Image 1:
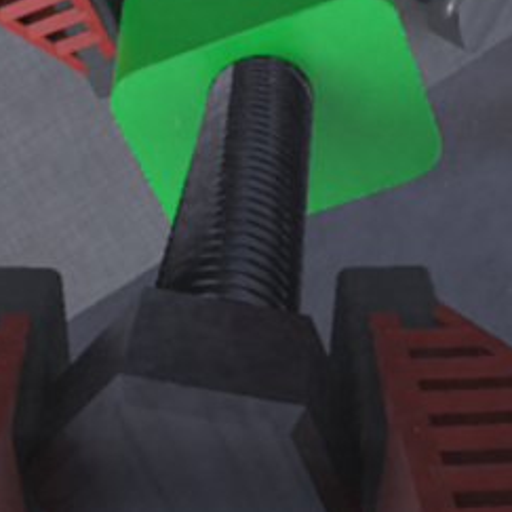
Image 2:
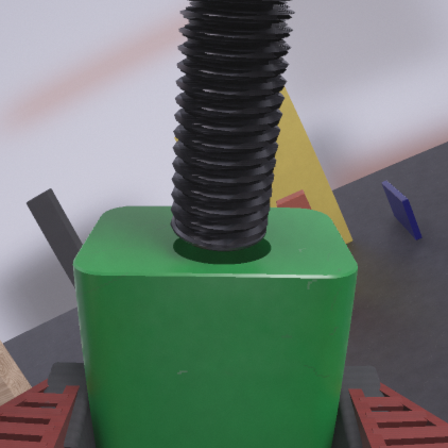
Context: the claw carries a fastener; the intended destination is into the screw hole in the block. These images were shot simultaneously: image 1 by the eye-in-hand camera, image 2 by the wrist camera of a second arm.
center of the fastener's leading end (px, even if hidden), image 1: [260, 104]
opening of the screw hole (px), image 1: [260, 102]
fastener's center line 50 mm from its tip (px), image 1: [230, 283]
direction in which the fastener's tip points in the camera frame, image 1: [0.09, -0.41, 0.91]
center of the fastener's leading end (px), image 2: [219, 228]
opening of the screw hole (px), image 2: [222, 245]
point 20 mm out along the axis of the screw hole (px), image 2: [224, 126]
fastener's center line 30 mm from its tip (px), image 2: [234, 42]
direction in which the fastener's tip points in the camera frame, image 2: [-0.08, 0.80, 0.60]
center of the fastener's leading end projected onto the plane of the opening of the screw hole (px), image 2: [218, 249]
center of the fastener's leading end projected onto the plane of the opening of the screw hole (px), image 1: [259, 91]
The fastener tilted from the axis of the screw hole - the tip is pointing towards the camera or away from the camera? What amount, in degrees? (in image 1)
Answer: away, 9 degrees
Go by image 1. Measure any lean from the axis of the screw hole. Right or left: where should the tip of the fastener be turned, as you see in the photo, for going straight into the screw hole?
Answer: left
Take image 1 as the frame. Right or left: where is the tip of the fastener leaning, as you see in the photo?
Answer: right
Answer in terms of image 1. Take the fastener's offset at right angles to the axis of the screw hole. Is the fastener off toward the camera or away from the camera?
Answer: toward the camera
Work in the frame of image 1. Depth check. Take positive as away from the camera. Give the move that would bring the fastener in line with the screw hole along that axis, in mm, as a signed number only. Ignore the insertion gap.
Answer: +1.9
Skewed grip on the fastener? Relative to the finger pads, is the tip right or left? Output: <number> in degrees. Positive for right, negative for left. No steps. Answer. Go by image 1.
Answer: 7
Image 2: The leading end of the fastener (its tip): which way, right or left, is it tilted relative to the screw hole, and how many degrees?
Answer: Left, 3°
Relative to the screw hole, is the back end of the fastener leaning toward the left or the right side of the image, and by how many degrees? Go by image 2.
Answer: Toward the right side, 3 degrees
